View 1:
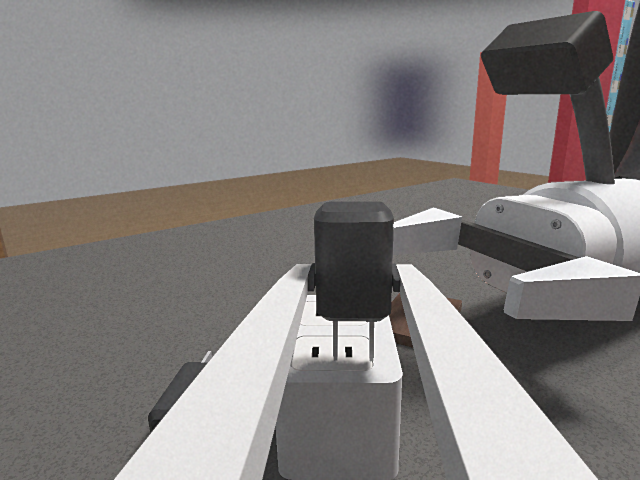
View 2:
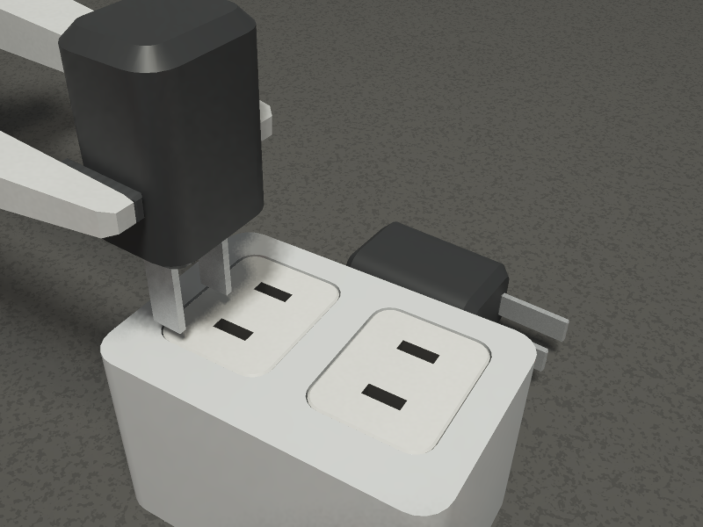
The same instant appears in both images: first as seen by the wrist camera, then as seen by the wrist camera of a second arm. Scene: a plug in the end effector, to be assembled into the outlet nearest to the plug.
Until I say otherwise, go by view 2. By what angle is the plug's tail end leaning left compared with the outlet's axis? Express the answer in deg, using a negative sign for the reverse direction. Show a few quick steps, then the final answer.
Tip at (193, 307)
50 mm back along its center line: (162, 48)
If it were straight, that would be at (158, 47)
The difference has a component of 4.0 px right
At about 7.03 px/mm, that's 4.0 / 7.03 = 0.6 mm
Its tail end leans asin(0.6 / 50) = 1° that way, so its tip points left
=> -1
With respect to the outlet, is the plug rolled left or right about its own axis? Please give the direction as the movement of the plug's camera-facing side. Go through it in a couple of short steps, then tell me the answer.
Across its tip, its midline runs from (167, 328) to (218, 286)
Matched to the outlet, that would run from (168, 329) to (217, 286)
So it's rolled about 2° left
=> Left
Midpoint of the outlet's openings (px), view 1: (332, 352)
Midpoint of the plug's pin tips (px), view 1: (353, 356)
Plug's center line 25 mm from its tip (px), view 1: (353, 292)
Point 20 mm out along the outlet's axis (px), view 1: (331, 304)
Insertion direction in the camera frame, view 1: [0.02, 0.95, 0.31]
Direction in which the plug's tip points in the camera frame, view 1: [0.02, 0.96, 0.29]
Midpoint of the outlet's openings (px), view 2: (253, 310)
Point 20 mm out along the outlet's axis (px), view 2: (247, 223)
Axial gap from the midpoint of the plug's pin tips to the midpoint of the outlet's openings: 3.0 mm
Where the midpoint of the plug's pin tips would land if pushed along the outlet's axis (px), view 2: (195, 319)
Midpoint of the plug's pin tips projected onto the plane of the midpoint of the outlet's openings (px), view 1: (353, 363)
